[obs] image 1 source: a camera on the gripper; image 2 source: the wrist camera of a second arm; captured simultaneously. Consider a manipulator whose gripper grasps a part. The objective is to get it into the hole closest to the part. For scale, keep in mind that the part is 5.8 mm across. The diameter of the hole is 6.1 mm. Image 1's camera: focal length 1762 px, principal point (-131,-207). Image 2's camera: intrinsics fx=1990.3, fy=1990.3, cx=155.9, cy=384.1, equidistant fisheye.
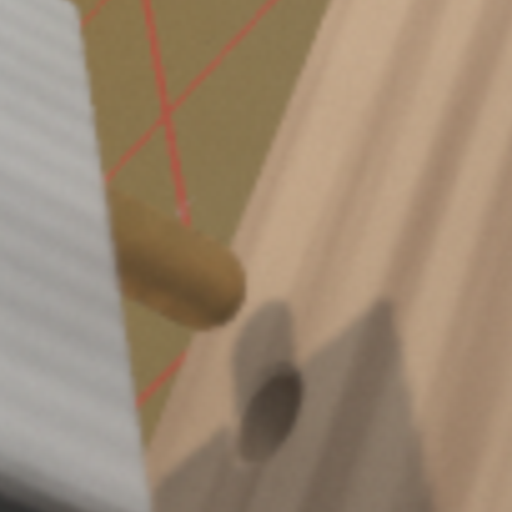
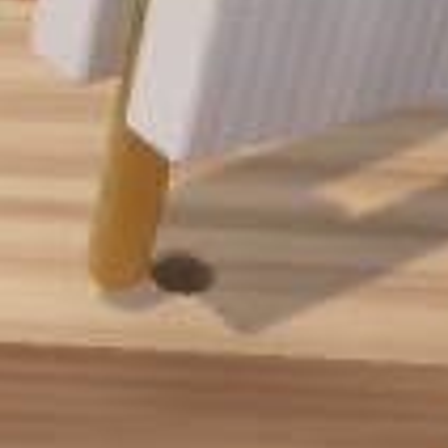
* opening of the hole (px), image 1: (263,414)
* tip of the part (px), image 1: (235,301)
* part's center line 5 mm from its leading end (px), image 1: (174,270)
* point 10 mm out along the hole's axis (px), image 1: (135,331)
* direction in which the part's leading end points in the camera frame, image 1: [0.84, 0.48, 0.27]
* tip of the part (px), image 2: (112,282)
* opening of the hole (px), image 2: (184,271)
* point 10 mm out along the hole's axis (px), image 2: (192,183)
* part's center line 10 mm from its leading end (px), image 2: (132,189)
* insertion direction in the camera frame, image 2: [-0.06, 0.76, 0.65]
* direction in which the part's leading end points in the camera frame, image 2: [-0.18, 0.79, 0.59]
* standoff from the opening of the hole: 1.9 mm
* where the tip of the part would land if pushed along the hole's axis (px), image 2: (111,299)
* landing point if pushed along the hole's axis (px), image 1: (258,316)
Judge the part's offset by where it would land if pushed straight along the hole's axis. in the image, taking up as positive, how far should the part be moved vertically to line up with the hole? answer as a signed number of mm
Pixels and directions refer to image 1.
-4.9 mm
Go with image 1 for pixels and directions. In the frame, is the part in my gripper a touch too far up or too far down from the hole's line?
up
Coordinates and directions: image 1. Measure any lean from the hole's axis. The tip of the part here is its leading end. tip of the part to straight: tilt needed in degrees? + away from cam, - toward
-5.4°
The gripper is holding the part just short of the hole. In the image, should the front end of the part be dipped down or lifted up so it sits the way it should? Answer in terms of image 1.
down
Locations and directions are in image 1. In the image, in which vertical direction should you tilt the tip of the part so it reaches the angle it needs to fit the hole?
Down
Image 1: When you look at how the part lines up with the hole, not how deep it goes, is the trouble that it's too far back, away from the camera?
Yes
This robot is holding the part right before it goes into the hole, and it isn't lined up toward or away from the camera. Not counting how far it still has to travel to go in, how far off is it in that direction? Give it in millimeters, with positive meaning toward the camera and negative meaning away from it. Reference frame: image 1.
-6.5 mm
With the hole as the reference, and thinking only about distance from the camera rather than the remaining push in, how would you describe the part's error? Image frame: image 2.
Closer to the camera than the target
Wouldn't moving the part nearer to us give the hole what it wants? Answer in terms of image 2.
No
